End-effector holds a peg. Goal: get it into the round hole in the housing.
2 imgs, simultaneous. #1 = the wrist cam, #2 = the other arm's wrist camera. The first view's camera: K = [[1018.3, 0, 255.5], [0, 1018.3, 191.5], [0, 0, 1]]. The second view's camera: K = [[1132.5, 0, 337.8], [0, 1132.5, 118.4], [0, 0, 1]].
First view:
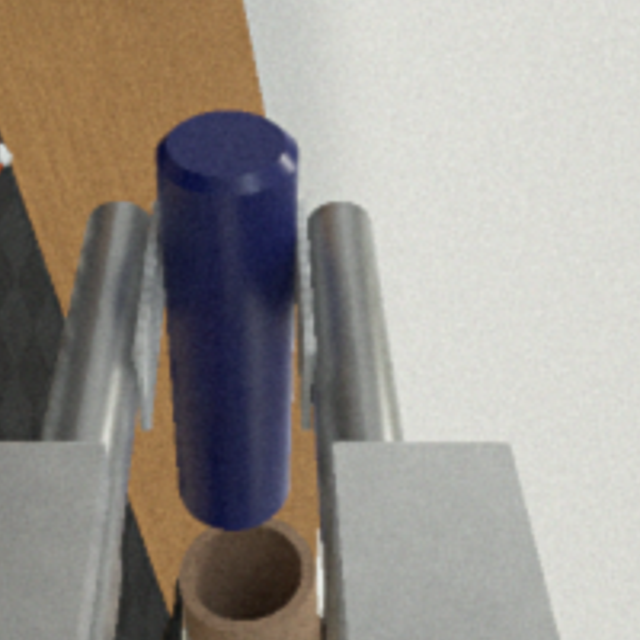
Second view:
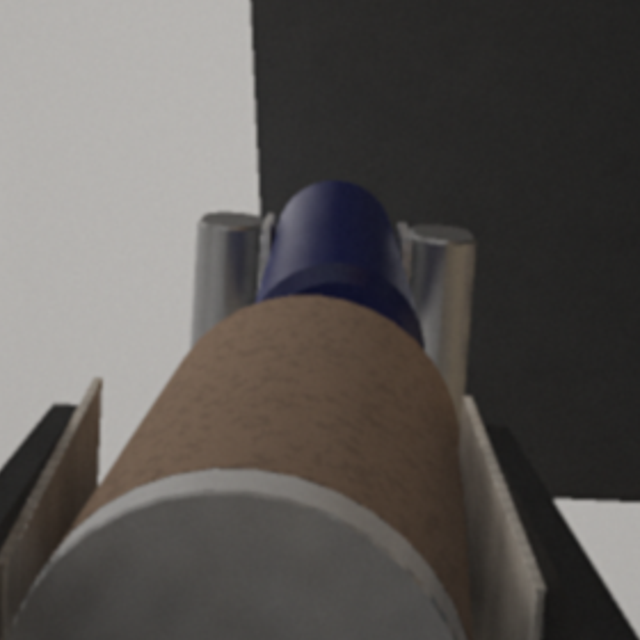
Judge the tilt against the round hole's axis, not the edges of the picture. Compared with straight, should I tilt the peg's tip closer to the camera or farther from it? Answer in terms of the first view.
Closer to the camera.
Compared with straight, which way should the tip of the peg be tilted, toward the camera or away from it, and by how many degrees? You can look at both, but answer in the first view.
Toward the camera, 3°
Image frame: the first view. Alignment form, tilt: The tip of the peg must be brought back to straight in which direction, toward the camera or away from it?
The tip must be brought back 3° toward the camera.
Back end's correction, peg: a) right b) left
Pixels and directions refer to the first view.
b
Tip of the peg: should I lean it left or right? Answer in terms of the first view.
Right.
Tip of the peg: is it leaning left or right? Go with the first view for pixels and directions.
Left.
